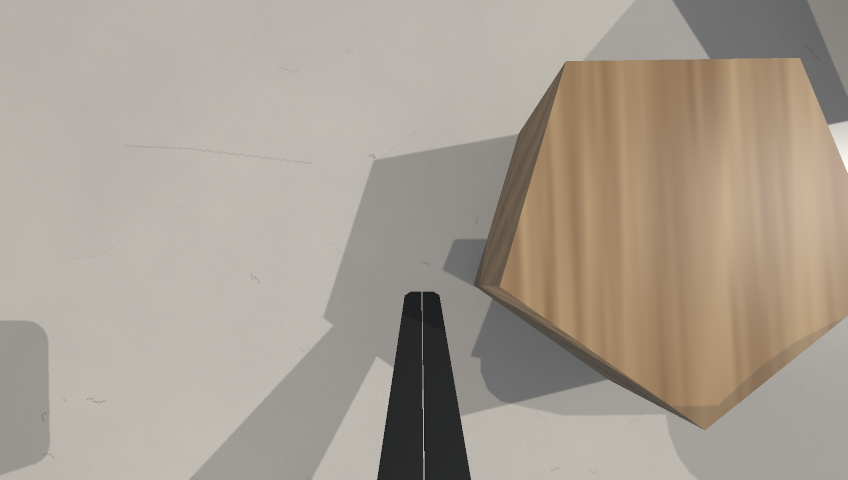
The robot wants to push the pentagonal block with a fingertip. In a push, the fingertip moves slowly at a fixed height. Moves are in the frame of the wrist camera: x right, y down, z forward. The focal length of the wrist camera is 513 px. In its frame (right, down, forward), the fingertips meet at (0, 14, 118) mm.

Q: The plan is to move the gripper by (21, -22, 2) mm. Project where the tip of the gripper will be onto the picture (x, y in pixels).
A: (511, 202)

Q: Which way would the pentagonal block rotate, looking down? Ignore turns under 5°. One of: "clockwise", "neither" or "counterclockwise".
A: clockwise
